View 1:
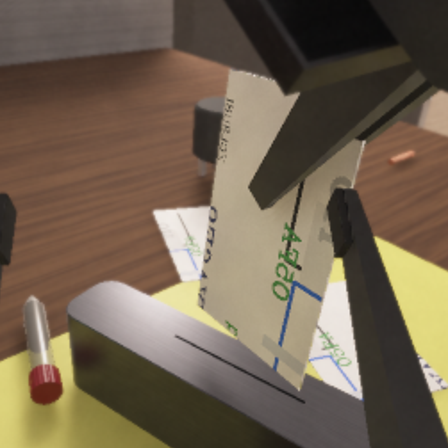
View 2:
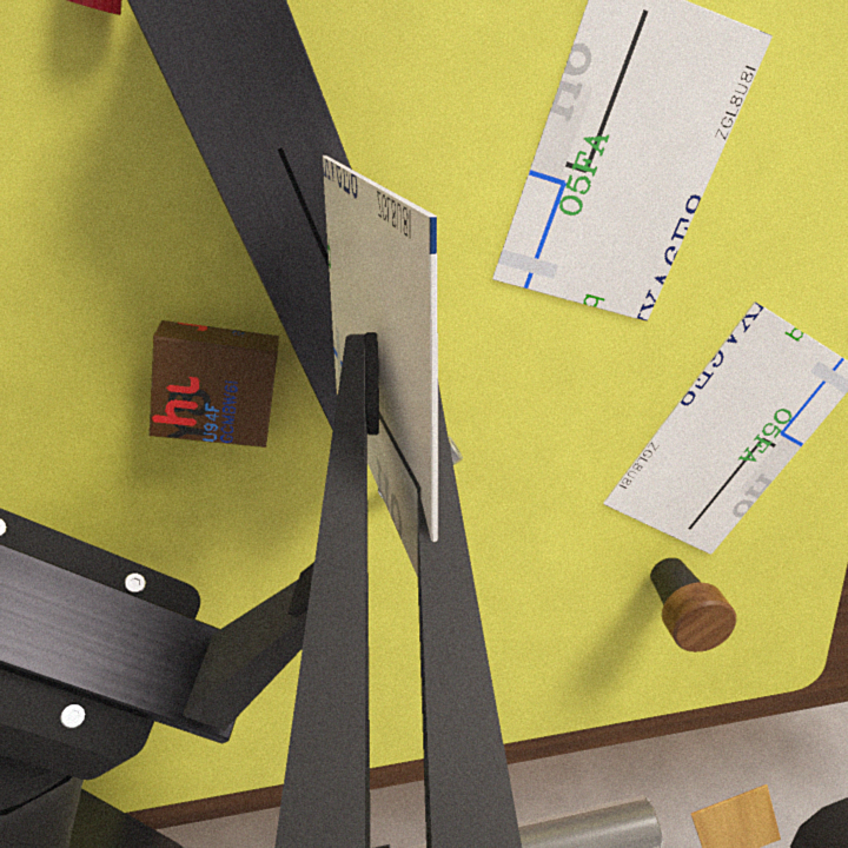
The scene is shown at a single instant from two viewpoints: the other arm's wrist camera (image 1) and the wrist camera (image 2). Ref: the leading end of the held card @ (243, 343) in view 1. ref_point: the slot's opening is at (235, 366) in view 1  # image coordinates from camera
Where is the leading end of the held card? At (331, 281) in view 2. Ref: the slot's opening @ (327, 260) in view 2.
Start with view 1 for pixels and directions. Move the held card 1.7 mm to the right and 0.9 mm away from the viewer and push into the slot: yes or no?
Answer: No. That move goes the wrong way. Swing the held card's tail end 3° to the left and 7° toward the viewer, pivoting on its tip. Twist it 20° anticlockwise, as seen from its tail end. Shift the held card 1.7 mm to the left and 0.9 mm away from the viewer. Then push it straight in.
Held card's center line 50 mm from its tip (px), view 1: (269, 207)
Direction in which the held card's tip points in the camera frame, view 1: [-0.12, 0.89, 0.43]
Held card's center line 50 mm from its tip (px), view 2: (376, 349)
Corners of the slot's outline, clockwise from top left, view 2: (279, 154), (284, 152), (369, 353), (365, 354)
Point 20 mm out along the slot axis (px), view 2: (329, 283)
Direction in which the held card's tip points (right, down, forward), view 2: [-0.26, -0.39, 0.88]
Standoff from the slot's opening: 12.3 mm
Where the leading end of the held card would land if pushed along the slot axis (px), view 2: (330, 267)
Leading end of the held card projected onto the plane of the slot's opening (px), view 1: (240, 369)
